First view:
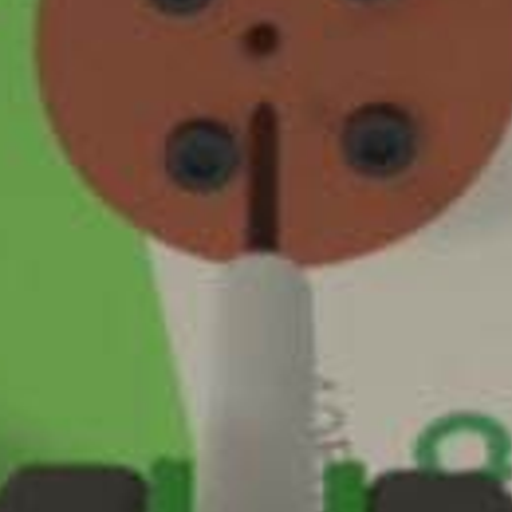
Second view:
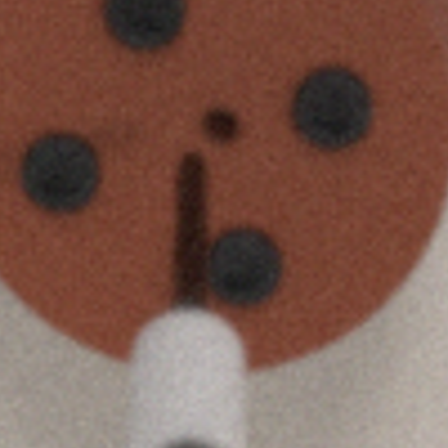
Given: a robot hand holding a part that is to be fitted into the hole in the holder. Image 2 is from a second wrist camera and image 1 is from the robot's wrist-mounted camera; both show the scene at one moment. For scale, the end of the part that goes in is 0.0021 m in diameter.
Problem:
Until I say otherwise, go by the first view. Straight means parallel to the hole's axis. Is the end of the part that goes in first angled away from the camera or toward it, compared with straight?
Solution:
away
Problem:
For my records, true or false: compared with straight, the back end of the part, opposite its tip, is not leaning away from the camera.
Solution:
True
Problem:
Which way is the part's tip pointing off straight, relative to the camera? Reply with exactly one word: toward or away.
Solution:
away
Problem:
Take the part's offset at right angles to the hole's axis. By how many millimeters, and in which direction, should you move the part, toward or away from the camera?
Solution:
1.4 mm toward the camera
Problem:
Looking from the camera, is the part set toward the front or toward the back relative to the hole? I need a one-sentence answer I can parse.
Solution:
It is set toward the back.
